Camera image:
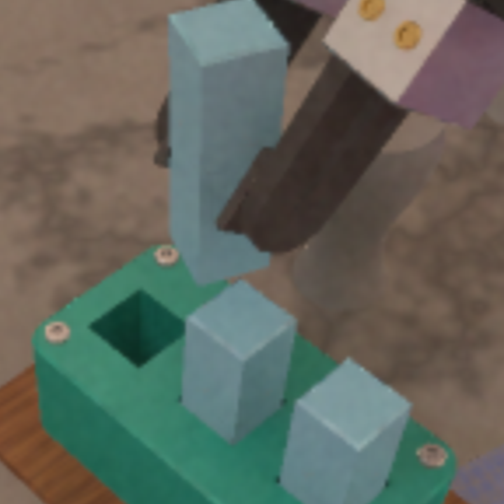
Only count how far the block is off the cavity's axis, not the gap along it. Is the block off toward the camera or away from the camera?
toward the camera

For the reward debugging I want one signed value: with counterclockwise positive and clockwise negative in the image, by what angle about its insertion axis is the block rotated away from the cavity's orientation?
-24°

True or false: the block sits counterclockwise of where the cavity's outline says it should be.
False.

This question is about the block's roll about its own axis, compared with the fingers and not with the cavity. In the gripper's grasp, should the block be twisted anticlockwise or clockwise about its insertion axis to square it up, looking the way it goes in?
Anticlockwise

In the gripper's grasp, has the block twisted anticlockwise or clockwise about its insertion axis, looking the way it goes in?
Clockwise

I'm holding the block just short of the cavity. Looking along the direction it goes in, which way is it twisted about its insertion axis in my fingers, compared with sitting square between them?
Clockwise

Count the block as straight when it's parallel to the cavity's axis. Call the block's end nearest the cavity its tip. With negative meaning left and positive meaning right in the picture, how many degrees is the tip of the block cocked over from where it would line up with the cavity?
2°

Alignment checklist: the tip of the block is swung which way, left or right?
right

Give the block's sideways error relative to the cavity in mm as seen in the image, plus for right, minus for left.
+14.8 mm

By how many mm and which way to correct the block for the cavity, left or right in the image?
14.8 mm left

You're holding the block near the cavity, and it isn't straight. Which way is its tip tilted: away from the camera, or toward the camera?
toward

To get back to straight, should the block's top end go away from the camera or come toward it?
Toward

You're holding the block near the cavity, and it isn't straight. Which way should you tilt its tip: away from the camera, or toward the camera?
away
